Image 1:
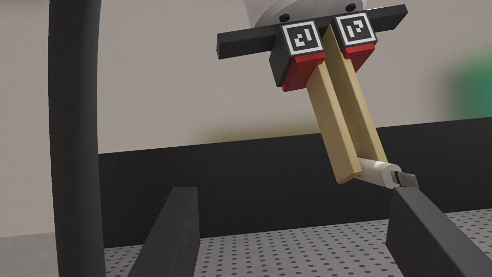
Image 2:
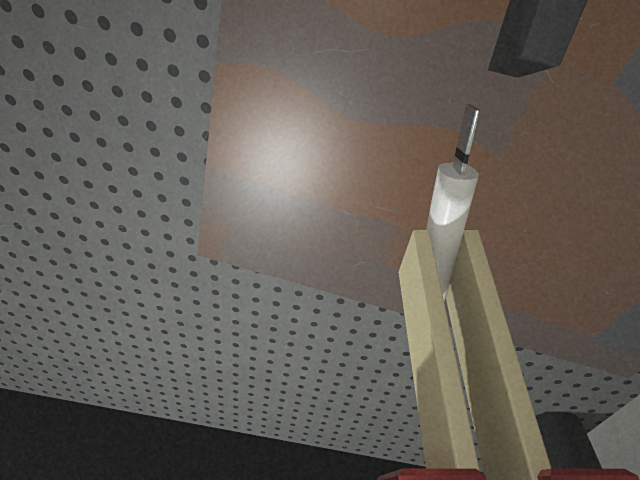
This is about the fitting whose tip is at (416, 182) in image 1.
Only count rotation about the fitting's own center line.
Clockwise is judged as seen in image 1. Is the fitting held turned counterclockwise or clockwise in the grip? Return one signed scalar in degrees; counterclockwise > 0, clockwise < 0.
+6

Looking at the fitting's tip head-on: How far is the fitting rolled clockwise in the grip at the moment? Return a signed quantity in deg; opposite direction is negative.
-6
